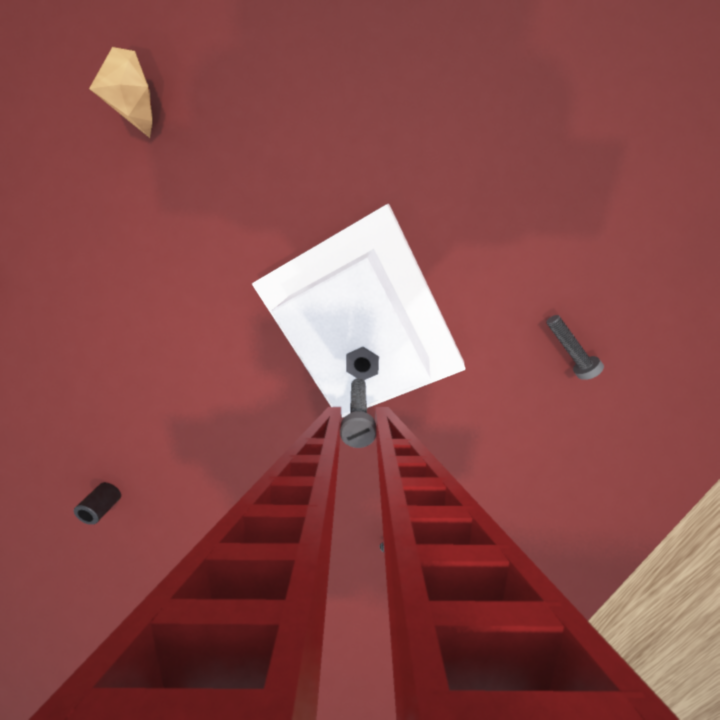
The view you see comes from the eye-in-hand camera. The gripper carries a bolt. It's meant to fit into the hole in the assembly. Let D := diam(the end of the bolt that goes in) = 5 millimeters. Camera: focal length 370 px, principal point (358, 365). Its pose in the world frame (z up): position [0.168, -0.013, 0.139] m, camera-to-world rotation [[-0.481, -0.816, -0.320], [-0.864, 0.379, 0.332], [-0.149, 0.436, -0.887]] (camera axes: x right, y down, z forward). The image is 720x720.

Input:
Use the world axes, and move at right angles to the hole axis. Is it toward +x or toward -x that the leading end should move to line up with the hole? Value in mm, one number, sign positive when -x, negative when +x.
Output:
-2.4
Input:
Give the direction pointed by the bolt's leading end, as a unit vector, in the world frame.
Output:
[0.07, 0.13, -0.99]
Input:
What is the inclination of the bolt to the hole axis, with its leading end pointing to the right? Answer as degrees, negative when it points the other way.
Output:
-8
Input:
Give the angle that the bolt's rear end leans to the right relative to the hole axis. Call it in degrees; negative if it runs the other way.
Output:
8
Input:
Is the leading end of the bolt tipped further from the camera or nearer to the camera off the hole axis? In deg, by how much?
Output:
Further, 2°
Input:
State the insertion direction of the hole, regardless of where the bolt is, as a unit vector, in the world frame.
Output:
[0.00, 0.00, -1.00]
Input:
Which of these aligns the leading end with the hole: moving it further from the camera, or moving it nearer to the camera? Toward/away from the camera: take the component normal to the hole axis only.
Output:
Nearer
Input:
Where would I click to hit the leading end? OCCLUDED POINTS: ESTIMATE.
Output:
(358, 384)
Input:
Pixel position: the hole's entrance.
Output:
(362, 364)
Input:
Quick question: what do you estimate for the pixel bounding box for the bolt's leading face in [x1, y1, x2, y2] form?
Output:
[351, 377, 366, 390]
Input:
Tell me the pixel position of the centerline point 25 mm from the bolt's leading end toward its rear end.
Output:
(358, 431)
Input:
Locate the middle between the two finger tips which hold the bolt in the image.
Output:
(358, 414)
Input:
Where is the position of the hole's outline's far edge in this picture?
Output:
(359, 372)
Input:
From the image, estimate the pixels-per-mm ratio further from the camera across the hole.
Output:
2.6
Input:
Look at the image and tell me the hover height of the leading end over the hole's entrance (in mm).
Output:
8.9 mm
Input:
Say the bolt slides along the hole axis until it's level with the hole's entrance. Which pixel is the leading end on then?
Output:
(362, 371)
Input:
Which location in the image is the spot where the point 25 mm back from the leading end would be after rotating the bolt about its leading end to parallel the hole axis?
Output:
(344, 430)
